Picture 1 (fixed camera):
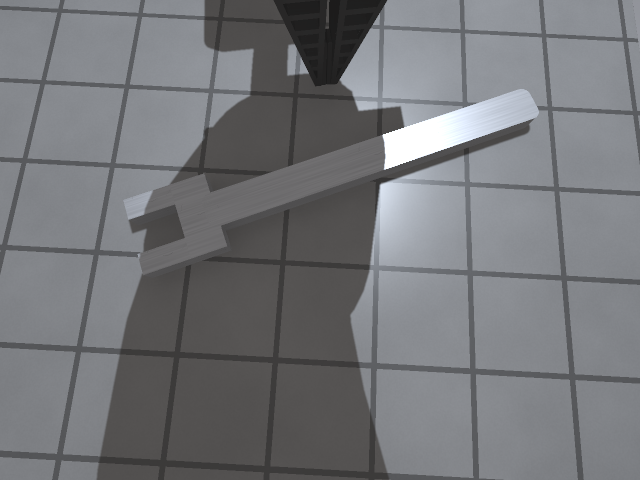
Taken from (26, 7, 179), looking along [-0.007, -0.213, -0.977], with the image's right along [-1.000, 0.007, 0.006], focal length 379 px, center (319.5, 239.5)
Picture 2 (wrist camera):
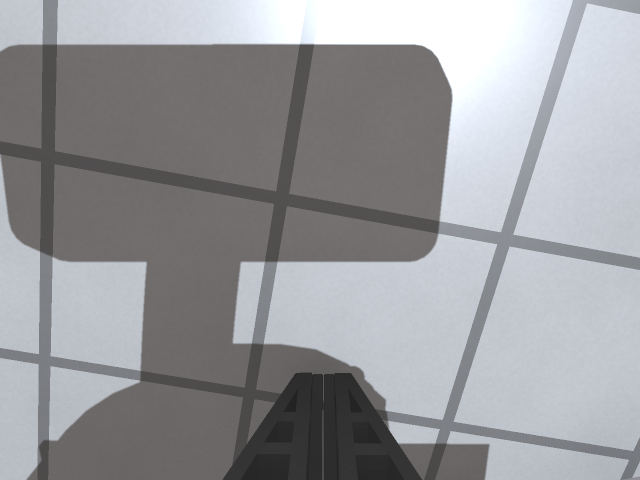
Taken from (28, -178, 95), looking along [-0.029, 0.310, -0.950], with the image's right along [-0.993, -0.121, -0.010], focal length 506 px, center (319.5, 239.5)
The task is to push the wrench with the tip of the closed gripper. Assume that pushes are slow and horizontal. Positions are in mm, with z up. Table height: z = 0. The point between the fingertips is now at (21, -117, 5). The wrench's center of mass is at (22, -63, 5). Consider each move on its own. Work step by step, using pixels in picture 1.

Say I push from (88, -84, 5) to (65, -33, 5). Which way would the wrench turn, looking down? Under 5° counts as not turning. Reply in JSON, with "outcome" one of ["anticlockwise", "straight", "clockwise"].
Center of mass: (323, 176)
Path: (190, 136) to (233, 237)
Looking along the push, its line passes 51 mm right of the center of mass.
Pushing on the right turns it counterclockwise.
Answer: {"outcome": "anticlockwise"}

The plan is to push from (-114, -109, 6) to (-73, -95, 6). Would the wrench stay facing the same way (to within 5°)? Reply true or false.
Center of mass: (323, 176)
Path: (587, 89) to (511, 114)
The line of the push goes through the center of mass.
That leaves almost no lever to turn it.
Answer: true
